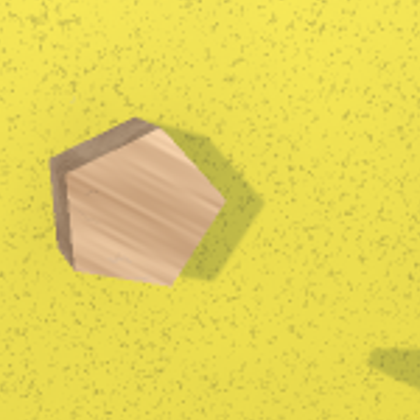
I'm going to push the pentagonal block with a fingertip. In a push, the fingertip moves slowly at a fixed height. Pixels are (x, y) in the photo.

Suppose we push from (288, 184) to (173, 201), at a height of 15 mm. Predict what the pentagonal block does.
It slides along with almost no turn.
